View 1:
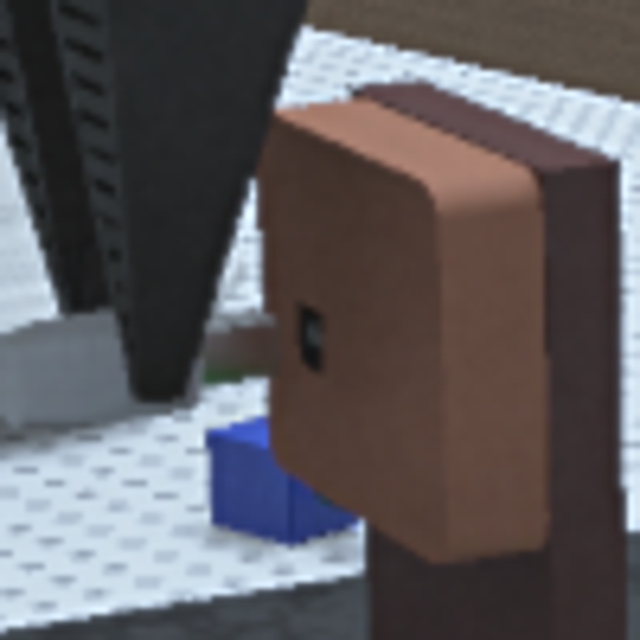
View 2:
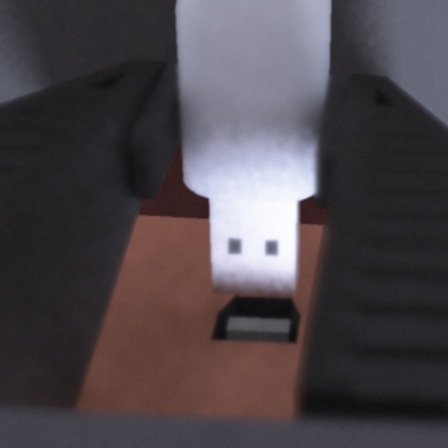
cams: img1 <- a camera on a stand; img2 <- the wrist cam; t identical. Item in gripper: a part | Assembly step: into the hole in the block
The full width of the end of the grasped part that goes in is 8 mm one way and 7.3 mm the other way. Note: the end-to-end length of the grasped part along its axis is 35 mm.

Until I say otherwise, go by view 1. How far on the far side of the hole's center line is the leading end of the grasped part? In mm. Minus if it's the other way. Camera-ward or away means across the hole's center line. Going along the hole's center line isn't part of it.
0.0

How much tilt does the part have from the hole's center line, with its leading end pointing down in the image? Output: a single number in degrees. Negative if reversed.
0

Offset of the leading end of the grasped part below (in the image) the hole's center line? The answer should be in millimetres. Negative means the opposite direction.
-0.2

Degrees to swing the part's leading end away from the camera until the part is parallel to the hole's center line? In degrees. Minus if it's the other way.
-1
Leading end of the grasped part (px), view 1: (270, 342)
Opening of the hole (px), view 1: (311, 338)
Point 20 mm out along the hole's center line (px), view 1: (162, 359)
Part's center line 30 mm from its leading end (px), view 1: (46, 376)
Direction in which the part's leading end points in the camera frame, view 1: [0.90, -0.22, 0.37]
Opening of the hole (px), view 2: (258, 318)
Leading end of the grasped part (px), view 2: (258, 275)
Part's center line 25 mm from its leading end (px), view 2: (256, 45)
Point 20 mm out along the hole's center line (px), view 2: (259, 147)
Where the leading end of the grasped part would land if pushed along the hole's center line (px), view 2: (258, 319)
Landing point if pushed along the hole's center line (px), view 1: (310, 337)
